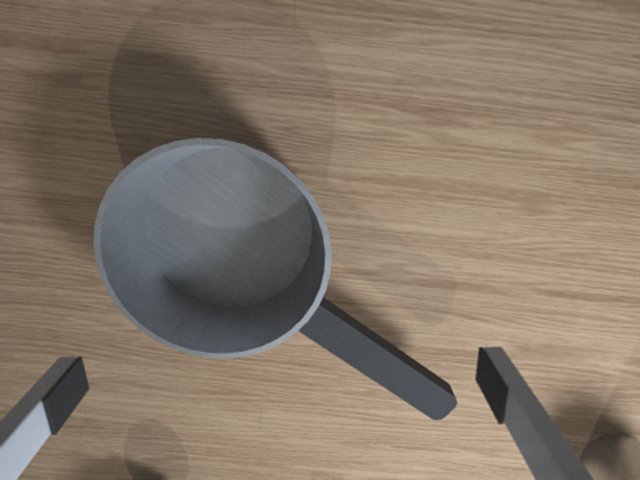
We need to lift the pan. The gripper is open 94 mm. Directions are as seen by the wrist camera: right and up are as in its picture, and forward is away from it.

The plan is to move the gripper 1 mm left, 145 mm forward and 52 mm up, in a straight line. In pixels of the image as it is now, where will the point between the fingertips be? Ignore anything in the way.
(301, 202)

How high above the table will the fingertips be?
35 mm

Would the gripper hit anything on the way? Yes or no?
No
